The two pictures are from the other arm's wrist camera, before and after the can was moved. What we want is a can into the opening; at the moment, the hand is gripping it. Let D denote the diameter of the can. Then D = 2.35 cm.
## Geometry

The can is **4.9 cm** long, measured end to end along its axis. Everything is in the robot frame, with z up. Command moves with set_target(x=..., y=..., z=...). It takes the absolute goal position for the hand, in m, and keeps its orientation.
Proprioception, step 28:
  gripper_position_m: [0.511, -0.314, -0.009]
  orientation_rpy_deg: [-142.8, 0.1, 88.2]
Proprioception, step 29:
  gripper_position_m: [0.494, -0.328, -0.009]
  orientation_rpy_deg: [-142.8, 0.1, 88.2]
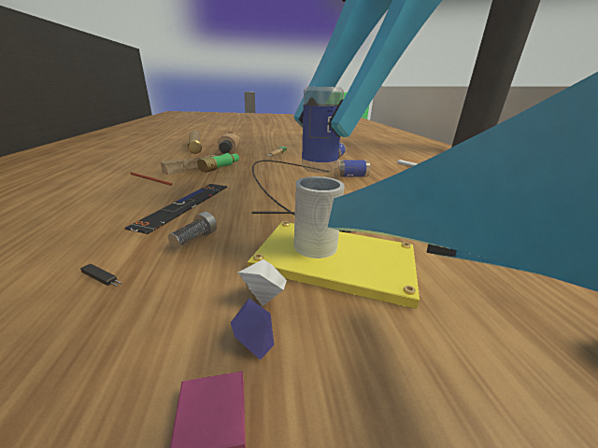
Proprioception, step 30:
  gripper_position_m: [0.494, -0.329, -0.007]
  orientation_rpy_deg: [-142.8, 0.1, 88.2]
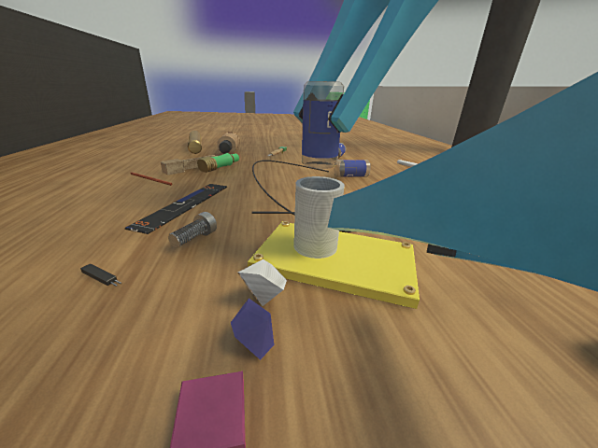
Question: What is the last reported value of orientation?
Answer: [-142.8, 0.1, 88.2]
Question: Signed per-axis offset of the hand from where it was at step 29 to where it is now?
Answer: [0.000, -0.001, 0.002]
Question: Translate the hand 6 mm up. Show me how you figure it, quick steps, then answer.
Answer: Now at [0.494, -0.329, -0.007]
Move by [0.000, 0.000, 0.006]
x: 0.494 + 0.000 = 0.494
y: -0.329 + 0.000 = -0.329
z: -0.007 + 0.006 = -0.001
Answer: set_target(x=0.494, y=-0.329, z=-0.001)
